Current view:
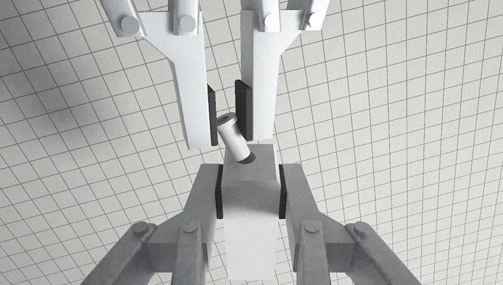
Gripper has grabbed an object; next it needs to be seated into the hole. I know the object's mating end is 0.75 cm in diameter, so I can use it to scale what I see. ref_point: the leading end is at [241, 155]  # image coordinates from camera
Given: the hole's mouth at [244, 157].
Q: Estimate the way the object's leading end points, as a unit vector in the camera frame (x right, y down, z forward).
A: [0.40, 0.82, 0.41]

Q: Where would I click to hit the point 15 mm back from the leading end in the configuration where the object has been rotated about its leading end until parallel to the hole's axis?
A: [240, 122]

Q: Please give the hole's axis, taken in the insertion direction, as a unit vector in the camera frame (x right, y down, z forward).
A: [0.00, 0.81, 0.58]

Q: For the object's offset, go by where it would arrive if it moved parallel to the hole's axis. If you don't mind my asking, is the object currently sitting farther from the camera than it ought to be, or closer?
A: closer

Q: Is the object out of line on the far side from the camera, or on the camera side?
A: On the camera side, 1 mm.

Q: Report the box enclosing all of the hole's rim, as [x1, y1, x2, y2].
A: [234, 150, 255, 164]

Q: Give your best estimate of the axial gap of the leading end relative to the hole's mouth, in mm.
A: 2 mm

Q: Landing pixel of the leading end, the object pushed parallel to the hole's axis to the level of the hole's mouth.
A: [241, 159]

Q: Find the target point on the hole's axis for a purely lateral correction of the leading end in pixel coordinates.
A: [244, 153]

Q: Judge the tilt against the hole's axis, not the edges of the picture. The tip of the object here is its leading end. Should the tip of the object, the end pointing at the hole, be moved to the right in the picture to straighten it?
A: No

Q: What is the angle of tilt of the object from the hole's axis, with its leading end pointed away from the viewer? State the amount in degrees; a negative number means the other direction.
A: -10

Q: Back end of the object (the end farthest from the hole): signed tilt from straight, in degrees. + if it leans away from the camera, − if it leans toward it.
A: 10°
